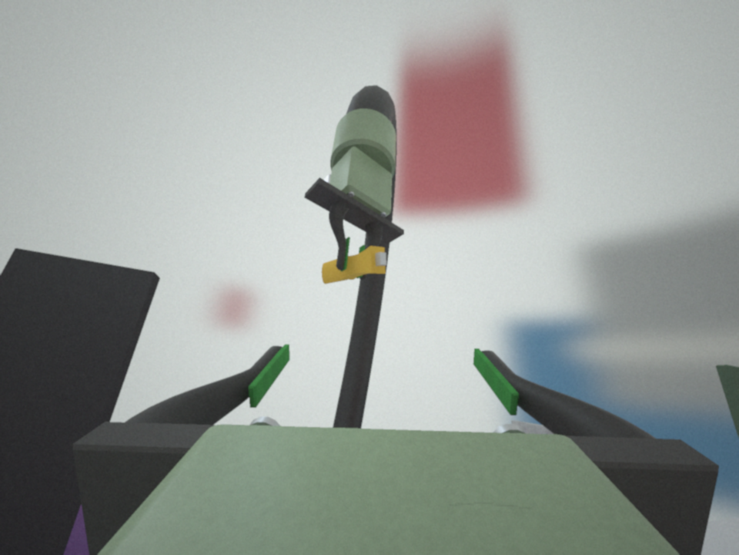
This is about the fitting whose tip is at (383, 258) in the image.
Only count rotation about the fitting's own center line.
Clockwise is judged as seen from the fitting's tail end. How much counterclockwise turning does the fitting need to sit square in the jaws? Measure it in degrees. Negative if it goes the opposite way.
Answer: 19

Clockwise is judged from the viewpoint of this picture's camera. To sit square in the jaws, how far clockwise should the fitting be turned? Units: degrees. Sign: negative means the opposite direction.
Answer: 19

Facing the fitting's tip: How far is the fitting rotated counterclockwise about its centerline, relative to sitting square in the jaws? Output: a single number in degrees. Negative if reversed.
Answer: 19
